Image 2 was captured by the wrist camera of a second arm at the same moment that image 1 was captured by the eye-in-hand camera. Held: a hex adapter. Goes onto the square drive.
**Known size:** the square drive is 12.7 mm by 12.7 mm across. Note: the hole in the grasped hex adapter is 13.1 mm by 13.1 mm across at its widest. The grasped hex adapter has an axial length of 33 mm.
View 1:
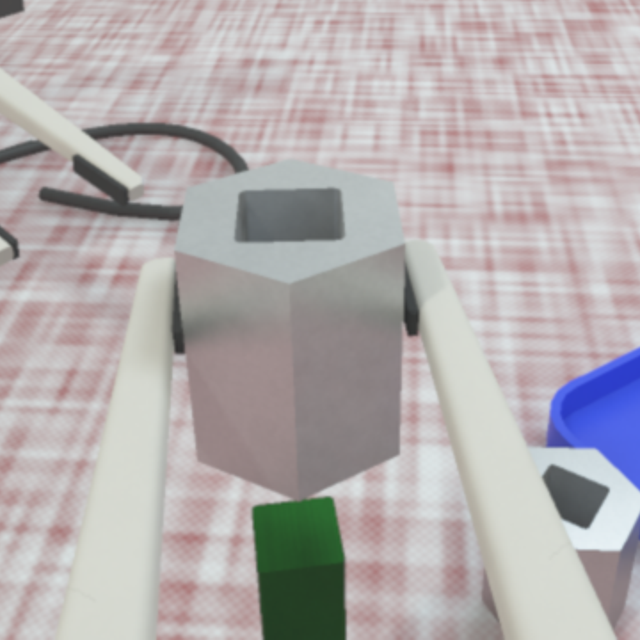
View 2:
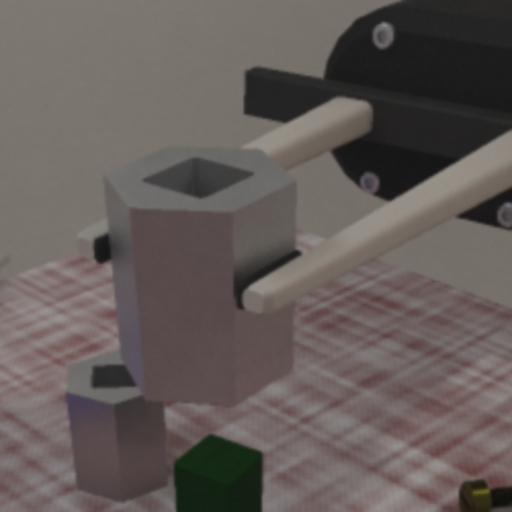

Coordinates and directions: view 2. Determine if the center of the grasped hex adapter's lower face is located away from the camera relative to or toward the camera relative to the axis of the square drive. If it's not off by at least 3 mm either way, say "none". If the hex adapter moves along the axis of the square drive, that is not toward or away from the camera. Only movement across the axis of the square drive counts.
none

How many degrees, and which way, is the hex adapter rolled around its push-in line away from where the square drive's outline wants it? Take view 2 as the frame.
7° clockwise.
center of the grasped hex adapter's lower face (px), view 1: x=298, y=420
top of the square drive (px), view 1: x=296, y=532
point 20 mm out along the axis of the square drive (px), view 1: x=291, y=431
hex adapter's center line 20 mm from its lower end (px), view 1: x=293, y=301
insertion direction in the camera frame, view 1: [0.02, 0.86, 0.51]
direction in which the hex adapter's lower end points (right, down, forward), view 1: [0.02, 0.87, 0.49]
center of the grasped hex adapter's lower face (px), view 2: x=205, y=364
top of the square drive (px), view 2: x=218, y=458
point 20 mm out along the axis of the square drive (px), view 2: x=217, y=362
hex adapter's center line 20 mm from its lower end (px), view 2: x=201, y=255
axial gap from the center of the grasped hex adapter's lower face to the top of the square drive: 0.0201 m
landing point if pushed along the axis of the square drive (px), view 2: x=207, y=460
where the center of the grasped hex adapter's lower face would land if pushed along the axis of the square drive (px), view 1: x=303, y=522
